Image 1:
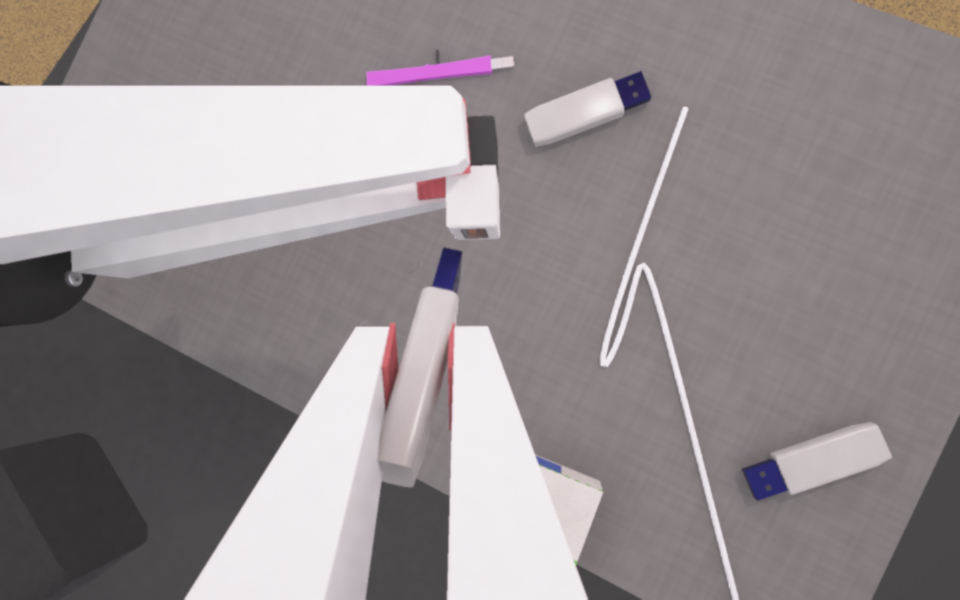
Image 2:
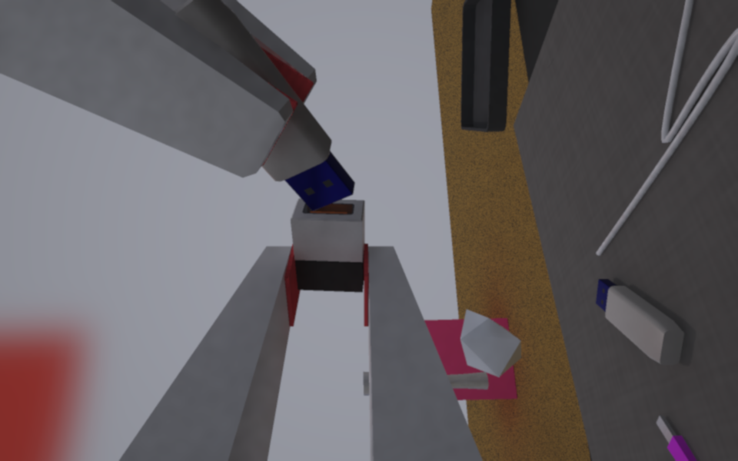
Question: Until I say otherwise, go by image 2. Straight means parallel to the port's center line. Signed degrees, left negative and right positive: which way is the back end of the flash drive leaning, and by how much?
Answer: -32°
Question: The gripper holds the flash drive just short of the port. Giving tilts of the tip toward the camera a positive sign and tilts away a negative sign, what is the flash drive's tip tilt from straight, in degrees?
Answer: -7°
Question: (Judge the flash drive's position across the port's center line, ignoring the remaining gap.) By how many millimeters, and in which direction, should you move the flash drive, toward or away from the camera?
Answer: 5.9 mm away from the camera
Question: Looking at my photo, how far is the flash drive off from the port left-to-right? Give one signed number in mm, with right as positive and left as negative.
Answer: +1.4 mm
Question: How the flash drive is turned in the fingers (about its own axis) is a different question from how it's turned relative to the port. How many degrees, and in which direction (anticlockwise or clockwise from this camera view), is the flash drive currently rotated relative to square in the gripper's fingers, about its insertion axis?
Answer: 3°, clockwise
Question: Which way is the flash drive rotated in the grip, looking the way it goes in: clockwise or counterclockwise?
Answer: clockwise
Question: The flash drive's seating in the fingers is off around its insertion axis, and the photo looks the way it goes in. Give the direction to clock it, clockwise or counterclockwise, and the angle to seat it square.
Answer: counterclockwise, 3°
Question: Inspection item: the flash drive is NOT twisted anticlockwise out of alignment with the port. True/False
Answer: True
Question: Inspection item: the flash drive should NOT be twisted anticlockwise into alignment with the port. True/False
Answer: False
